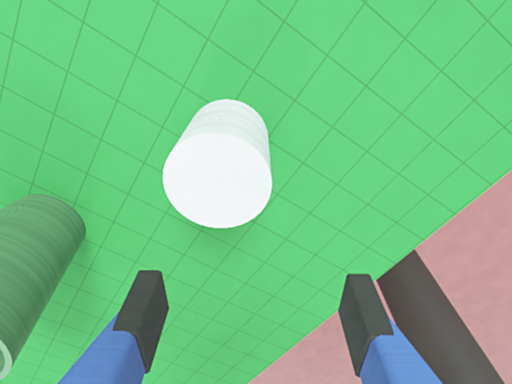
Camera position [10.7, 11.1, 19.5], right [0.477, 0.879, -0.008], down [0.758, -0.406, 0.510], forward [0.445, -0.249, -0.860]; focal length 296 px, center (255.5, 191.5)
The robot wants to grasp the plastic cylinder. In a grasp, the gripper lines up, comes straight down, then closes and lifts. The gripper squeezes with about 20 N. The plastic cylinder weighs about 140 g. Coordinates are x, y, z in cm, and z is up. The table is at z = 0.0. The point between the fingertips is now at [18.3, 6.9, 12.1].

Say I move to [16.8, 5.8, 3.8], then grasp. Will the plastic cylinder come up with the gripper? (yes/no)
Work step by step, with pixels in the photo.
Open fingertips: [173, 169] and [280, 171]
Their height above the table: 3.8 cm
Way in: clear.
The fingers overlap it by 2.6 cm from their tips.
Width at the pads: 5.4 cm
Once gripped, the pads press on it head-on.
Weight: about 140 g
Center of mass: [223, 158], 0.5 cm horizontally from the middle of where it's gripped
The pads can hold that.
Answer: yes
